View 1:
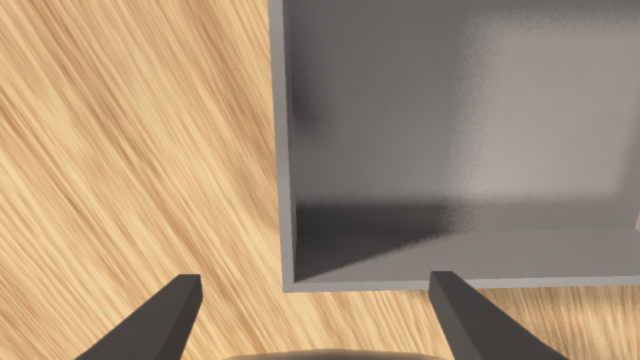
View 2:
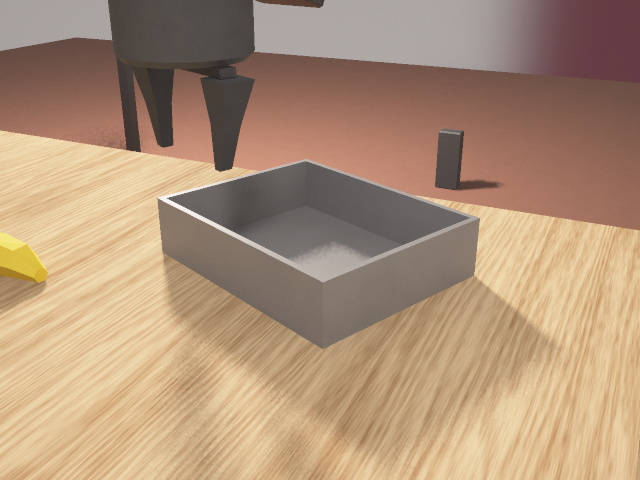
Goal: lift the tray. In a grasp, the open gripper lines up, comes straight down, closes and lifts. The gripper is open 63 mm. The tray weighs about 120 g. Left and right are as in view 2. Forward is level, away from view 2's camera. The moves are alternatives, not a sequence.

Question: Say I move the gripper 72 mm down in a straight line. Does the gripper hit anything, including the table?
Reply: Yes

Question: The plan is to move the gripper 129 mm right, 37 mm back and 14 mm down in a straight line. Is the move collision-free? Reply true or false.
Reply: true

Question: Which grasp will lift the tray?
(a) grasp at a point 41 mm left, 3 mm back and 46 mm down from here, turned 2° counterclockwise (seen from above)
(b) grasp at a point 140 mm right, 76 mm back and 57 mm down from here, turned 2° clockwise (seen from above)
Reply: (b)

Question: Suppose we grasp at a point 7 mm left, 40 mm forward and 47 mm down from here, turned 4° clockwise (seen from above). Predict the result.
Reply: It's held firmly, and lifts cleanly.

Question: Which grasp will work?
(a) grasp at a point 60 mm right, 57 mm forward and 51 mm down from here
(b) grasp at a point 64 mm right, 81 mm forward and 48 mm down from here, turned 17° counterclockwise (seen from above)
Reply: (a)

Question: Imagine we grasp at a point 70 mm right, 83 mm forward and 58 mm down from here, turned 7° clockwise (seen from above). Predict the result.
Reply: A finger hits the tray on the way in.

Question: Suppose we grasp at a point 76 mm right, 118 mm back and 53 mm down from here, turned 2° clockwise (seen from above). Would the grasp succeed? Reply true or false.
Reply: false

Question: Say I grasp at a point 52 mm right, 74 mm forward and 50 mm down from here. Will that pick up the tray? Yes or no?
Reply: Yes

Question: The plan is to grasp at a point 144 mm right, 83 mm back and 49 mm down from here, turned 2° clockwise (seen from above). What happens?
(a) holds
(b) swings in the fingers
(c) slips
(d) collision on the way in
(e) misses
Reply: a

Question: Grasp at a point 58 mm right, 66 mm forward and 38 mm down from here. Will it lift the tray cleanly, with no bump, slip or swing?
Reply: Yes
